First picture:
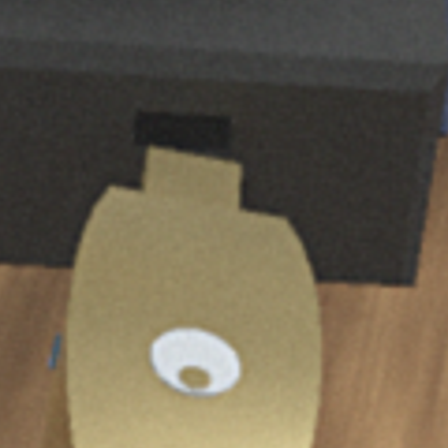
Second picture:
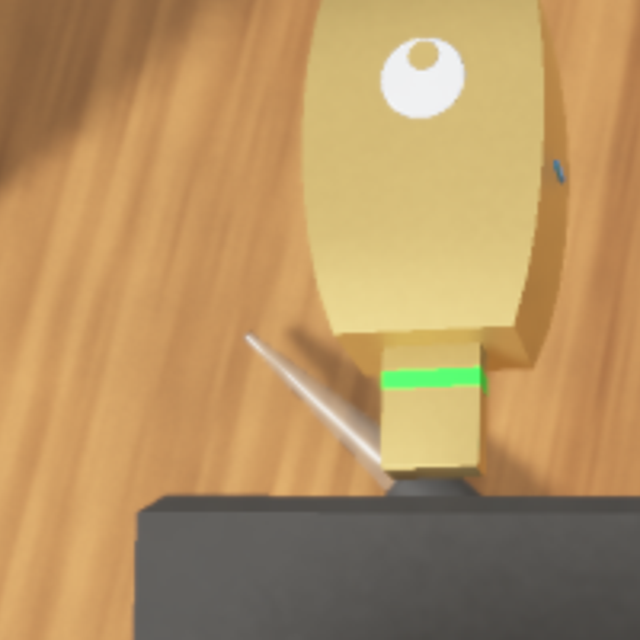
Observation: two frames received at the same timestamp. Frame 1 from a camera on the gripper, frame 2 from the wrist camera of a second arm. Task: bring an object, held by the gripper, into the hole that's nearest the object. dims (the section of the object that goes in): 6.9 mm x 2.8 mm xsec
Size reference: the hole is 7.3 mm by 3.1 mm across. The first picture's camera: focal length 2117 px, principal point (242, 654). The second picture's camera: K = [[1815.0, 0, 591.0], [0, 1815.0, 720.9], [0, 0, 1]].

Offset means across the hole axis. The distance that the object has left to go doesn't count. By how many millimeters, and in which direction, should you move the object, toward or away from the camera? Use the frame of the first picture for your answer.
1 mm toward the camera
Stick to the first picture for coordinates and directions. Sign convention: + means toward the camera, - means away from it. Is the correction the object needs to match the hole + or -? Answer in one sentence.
The correction is +.
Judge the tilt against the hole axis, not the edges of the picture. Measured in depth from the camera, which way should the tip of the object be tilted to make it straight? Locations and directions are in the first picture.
Away from the camera
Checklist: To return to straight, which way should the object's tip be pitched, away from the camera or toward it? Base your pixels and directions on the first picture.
The tip should be pitched 3.1° away from the camera.
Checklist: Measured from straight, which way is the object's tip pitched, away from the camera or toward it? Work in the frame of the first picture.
The tip is pitched 3.1° toward the camera.
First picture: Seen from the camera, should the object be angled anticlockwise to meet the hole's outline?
Yes
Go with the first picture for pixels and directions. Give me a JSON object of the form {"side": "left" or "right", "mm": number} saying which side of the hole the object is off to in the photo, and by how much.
{"side": "right", "mm": 1}
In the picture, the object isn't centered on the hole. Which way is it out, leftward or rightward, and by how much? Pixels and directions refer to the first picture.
Rightward, 1 mm
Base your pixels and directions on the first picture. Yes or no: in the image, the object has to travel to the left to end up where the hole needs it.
Yes
